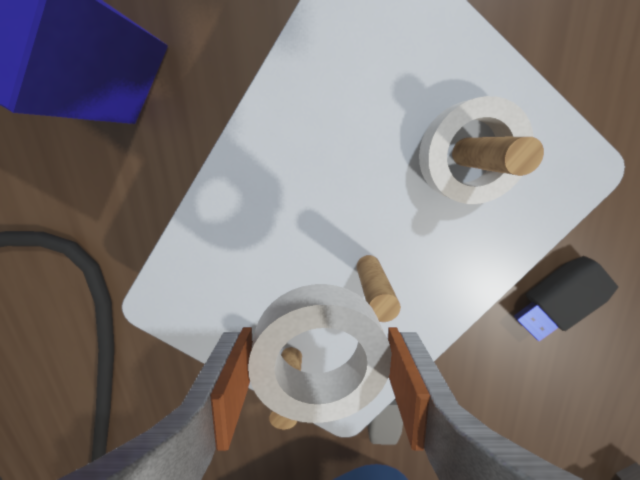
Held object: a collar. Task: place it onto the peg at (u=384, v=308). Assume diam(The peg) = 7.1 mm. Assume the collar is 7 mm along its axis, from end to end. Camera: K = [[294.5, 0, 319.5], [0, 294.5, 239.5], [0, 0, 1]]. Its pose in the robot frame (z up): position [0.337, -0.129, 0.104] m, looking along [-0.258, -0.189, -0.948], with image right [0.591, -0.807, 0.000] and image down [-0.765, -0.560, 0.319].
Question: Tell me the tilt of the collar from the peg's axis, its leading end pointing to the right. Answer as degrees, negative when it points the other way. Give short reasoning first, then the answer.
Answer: Leading end at [318, 340]
10 mm back along its center line: [322, 379]
If it were straight, that would be at [317, 379]
The difference has a component of 5.2 px to the right
At about 6.16 px/mm, that's 5.2 / 6.16 = 0.8 mm
Its tail end leans asin(0.8 / 10) = 5° that way, so its leading end points to the left
Answer: -5
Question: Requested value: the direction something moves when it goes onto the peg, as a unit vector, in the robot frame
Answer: [0.00, 0.00, -1.00]
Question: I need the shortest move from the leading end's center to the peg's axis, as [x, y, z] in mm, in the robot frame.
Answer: [9.9, -10.9, 0.0]
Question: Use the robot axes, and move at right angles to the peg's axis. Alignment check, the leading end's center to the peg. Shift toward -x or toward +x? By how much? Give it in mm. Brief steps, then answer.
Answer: Move to the right ≈ 14.6 mm, along [0.73, -0.68, 0.00]
Move away from the viewer ≈ 1.2 mm, along [-0.68, -0.73, 0.00]
x: 14.6 × 0.73 + 1.2 × -0.68 = 9.8 mm
Answer: +x, 9.8 mm
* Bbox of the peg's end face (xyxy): [368, 294, 400, 322]
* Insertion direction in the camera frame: [0.00, -0.32, 0.95]
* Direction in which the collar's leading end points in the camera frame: [-0.08, -0.31, 0.95]
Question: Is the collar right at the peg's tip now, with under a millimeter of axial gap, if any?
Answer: No
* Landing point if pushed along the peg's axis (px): [318, 314]
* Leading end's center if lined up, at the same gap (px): [394, 333]
